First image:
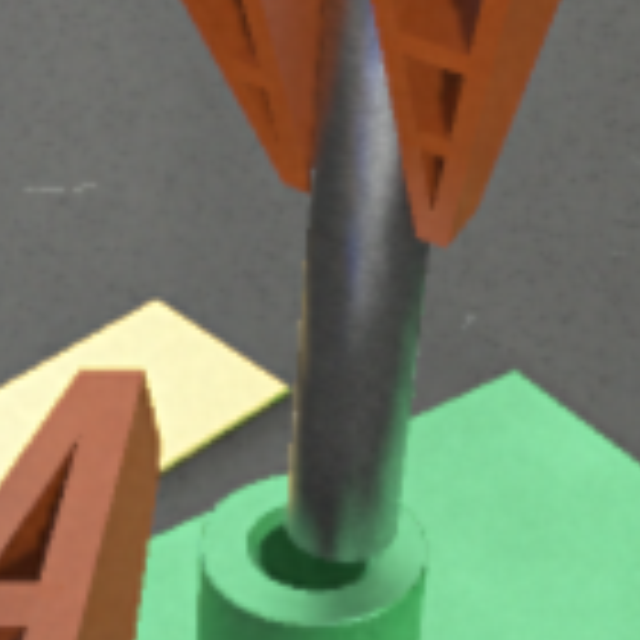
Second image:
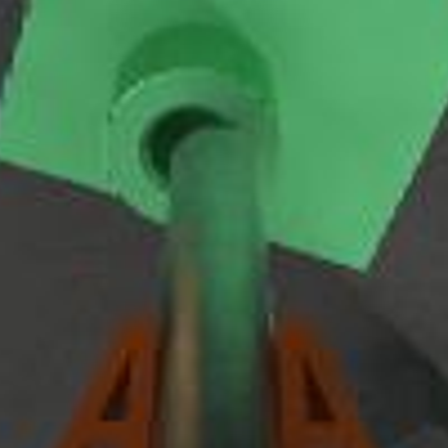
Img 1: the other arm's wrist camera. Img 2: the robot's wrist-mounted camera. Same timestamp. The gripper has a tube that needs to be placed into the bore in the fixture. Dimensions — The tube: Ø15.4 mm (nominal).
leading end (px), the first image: (341,524)
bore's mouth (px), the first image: (314,545)
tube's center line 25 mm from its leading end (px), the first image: (355,378)
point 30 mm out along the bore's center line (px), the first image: (325,373)
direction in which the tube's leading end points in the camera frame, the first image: [-0.13, 0.80, 0.58]
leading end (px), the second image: (214,167)
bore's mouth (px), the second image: (192,152)
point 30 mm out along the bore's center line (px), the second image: (187,241)
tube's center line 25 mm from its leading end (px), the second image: (215,240)
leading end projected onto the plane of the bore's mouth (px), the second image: (215,152)
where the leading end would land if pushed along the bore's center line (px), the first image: (339,555)
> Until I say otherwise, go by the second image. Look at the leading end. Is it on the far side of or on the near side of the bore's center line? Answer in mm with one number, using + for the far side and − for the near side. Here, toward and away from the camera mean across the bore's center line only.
0
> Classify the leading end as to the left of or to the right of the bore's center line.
right
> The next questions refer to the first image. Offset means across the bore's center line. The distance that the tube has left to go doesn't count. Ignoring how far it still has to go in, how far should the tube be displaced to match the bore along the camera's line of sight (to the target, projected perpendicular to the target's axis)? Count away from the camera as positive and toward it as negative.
+2 mm
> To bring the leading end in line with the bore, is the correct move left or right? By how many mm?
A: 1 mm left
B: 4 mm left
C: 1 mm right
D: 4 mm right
B
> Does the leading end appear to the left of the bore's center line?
no
